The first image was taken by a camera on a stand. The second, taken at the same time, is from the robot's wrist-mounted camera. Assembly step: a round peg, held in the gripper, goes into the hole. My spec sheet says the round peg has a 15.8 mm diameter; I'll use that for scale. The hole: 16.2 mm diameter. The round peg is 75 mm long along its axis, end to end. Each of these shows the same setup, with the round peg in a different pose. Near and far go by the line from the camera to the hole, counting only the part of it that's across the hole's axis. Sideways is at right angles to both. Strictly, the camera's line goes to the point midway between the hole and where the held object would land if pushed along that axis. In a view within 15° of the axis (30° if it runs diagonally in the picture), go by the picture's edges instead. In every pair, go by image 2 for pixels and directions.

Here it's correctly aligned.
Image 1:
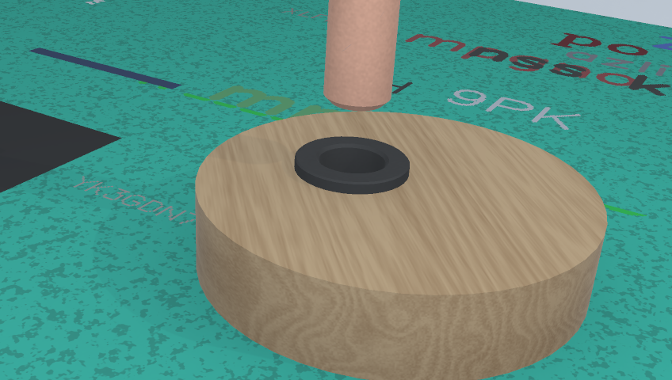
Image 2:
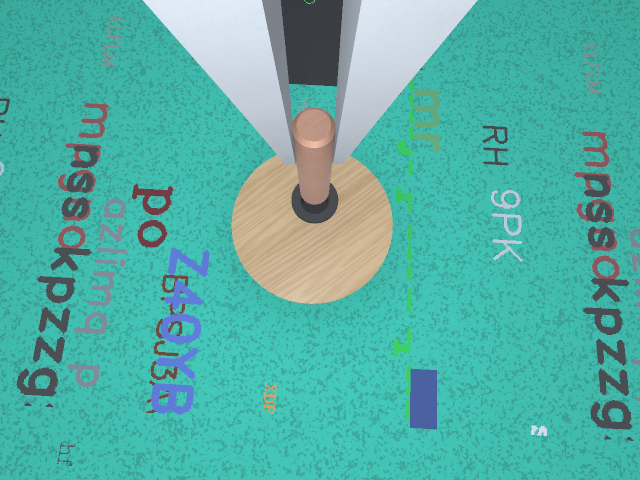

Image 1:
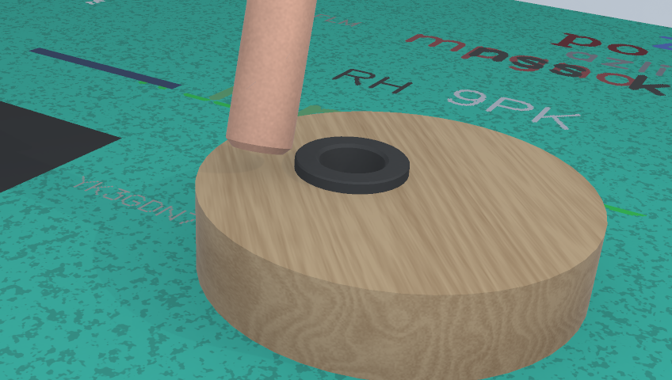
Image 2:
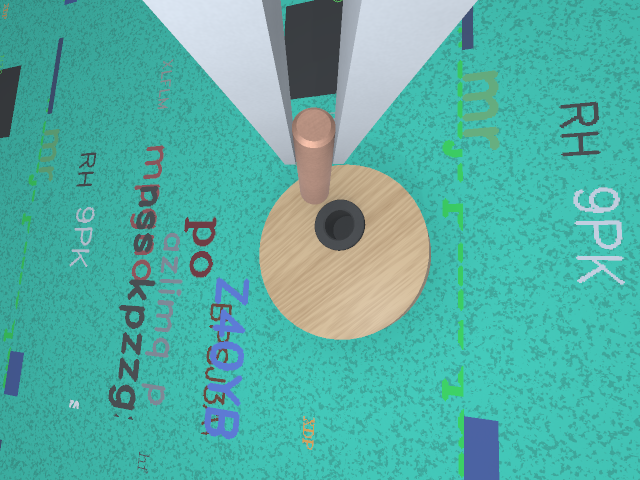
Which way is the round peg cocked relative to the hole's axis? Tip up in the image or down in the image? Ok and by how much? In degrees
2.1° down
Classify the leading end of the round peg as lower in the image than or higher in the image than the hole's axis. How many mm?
18.8 mm higher
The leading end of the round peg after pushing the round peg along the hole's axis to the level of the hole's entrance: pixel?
(316,192)
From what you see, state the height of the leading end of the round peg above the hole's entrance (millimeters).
2.2

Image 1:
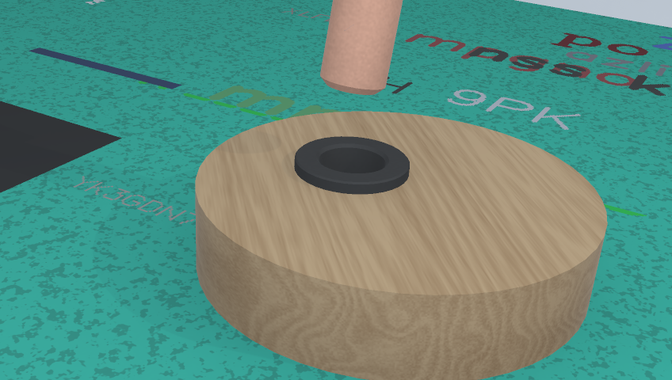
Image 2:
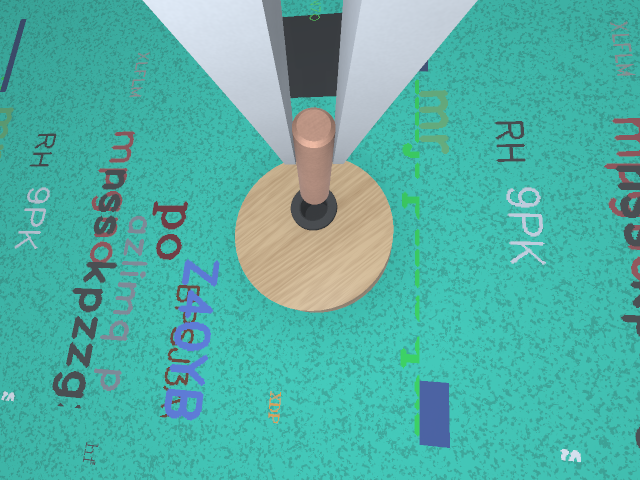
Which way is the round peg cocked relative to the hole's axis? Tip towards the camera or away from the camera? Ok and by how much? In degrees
6.5° away
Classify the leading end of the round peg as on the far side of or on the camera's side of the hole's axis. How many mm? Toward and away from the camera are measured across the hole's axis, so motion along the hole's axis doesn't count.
1.3 mm to the far side
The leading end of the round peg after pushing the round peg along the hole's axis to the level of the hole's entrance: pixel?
(319,201)
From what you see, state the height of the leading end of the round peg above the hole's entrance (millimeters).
16.2
